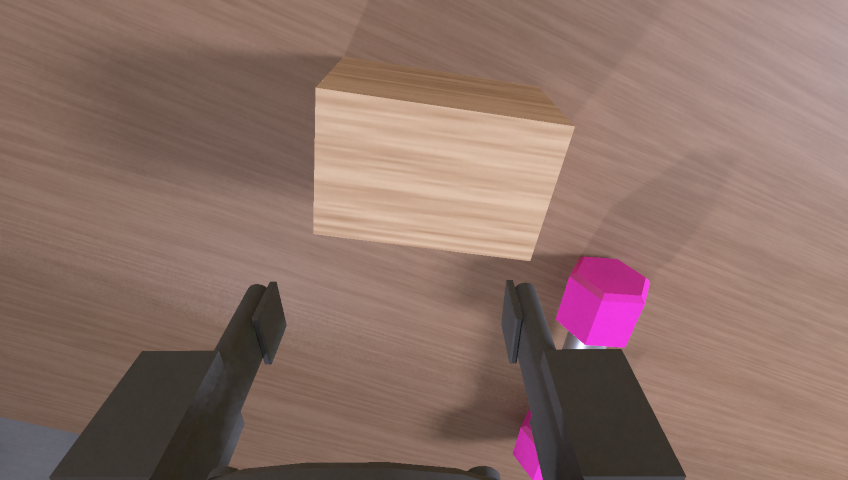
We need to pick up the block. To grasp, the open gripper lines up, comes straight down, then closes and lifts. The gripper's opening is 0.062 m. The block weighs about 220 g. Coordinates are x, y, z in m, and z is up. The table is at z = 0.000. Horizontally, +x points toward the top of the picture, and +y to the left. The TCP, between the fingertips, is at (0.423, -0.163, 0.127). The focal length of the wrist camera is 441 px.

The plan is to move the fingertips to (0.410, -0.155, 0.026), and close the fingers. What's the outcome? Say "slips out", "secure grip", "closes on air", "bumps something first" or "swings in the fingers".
bumps something first

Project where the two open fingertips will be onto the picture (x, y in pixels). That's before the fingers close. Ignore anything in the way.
(327, 191) and (453, 190)

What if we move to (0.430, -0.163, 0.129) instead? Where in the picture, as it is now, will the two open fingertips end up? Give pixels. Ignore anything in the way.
(275, 287) and (506, 286)

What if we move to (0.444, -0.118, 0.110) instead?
(128, 210) and (342, 209)

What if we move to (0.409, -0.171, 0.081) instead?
(340, 253) and (500, 252)
